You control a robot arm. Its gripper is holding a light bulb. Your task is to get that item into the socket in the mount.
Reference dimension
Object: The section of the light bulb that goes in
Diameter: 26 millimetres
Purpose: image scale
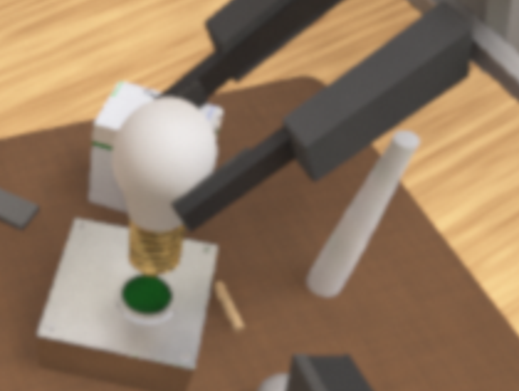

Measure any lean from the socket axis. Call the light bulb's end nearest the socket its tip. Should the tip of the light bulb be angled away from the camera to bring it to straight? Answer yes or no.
yes

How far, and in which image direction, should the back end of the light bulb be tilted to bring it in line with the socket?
5.1° to the right

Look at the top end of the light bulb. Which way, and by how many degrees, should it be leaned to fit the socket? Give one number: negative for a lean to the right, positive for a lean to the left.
-5.1°
